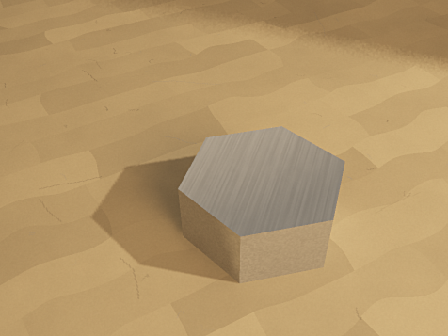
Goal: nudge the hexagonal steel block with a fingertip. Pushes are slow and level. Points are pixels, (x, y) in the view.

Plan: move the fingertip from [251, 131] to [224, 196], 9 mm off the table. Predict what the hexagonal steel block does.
It slides, and turns counterclockwise by about 30° (seen from above).
